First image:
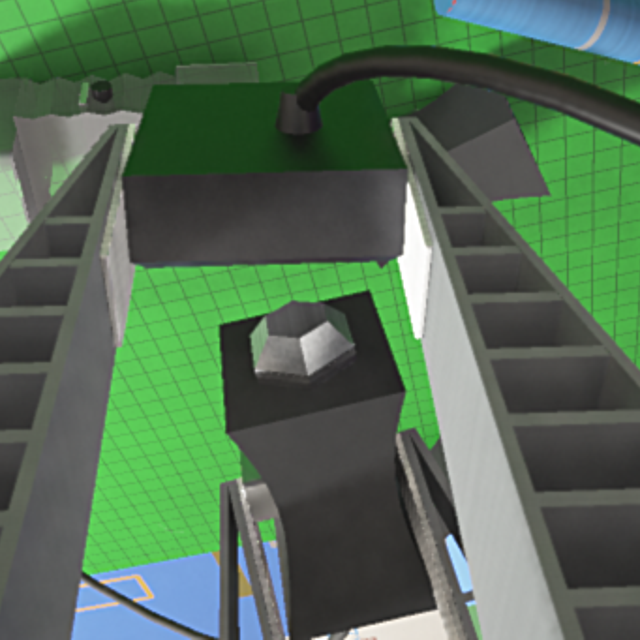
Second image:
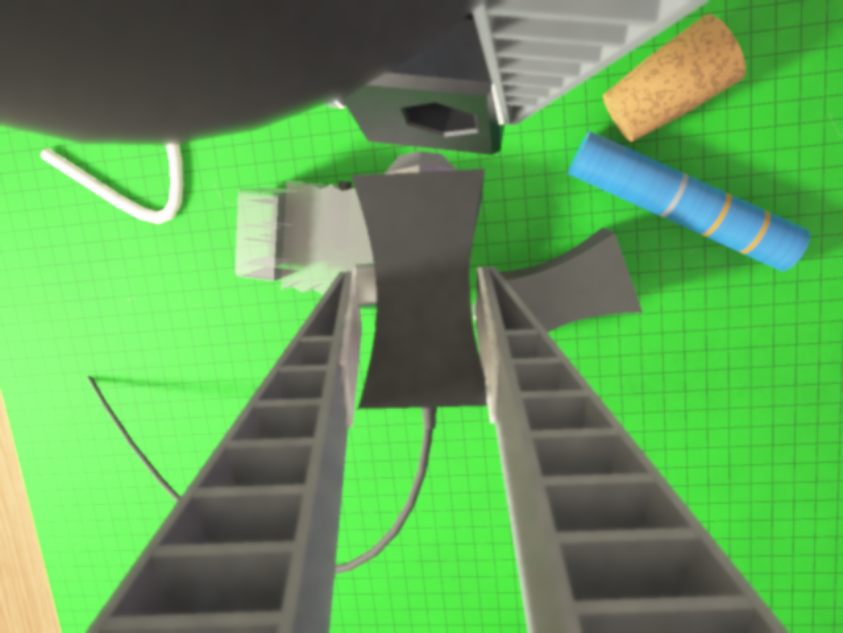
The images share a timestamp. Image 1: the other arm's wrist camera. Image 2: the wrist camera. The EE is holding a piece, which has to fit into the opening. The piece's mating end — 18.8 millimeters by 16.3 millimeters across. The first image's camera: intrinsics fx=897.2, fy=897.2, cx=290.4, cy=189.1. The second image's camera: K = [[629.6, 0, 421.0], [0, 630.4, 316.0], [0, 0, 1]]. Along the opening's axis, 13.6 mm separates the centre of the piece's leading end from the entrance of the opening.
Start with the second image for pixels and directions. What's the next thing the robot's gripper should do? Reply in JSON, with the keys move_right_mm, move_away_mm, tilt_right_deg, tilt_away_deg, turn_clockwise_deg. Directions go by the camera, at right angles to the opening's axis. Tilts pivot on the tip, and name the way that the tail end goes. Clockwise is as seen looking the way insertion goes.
{"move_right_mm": 3.1, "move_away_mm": 10.1, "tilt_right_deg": -11, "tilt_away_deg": 0, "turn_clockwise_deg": -4}

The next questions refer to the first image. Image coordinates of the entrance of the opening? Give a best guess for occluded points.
[299, 215]

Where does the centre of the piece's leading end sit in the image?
[295, 318]

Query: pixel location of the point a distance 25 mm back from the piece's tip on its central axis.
[323, 434]

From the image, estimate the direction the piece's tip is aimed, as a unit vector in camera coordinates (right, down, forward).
[-0.20, -0.88, -0.44]

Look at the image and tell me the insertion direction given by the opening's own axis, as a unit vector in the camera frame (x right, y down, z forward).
[-0.01, -0.91, -0.41]

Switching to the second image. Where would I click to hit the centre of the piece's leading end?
[421, 158]

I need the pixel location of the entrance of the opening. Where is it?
[440, 120]

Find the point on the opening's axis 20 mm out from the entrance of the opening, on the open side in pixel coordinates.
[427, 198]

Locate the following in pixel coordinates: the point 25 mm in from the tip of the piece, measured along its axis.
[424, 264]

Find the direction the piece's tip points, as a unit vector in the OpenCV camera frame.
[-0.03, -1.00, 0.06]

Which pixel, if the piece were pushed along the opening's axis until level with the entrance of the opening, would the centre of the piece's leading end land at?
[430, 102]

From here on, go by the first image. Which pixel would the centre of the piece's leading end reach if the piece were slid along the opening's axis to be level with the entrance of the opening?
[294, 244]

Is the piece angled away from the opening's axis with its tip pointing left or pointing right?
Left

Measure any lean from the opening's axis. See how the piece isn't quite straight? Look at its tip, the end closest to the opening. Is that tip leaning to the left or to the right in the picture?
Left
